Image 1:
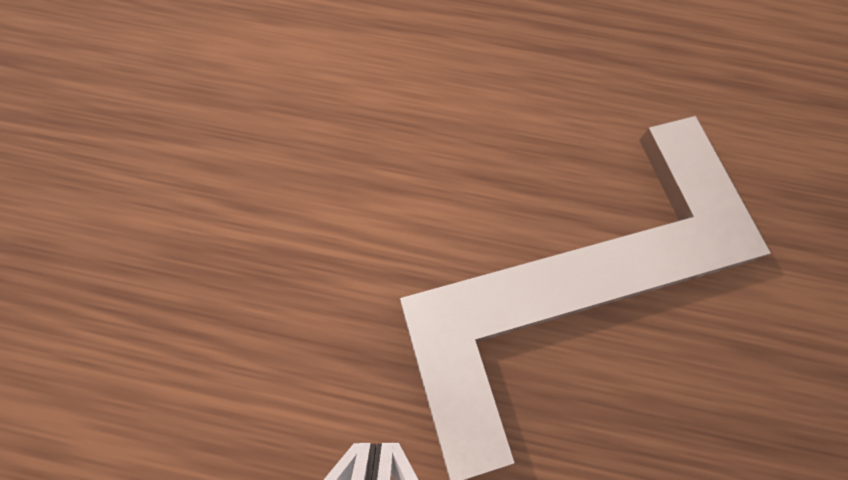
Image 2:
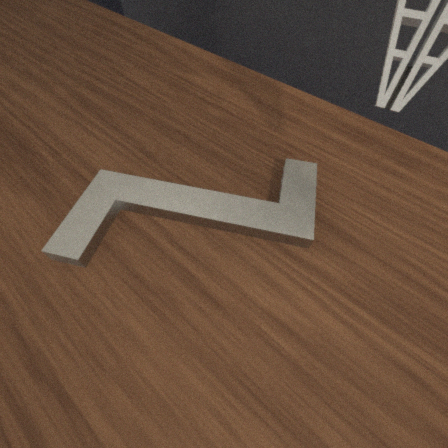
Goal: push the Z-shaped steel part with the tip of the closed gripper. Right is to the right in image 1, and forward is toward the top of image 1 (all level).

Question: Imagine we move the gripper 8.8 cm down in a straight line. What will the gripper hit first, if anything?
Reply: The table
